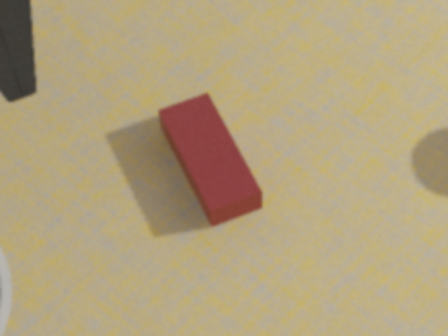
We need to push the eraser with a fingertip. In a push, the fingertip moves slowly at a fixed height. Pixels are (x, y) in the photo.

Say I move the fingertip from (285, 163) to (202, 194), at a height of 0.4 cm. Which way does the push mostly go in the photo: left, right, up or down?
left

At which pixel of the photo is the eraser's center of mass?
(209, 158)

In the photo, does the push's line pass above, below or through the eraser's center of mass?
Below it

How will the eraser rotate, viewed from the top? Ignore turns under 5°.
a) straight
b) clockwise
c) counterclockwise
b
